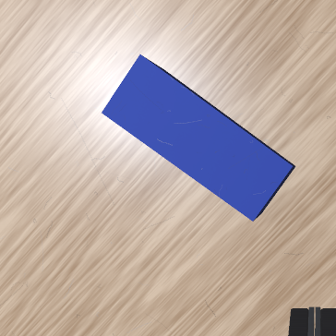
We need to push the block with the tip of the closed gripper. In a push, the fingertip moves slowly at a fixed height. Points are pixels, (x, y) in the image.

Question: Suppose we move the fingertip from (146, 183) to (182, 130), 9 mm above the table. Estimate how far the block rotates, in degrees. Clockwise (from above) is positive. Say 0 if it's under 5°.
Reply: 25
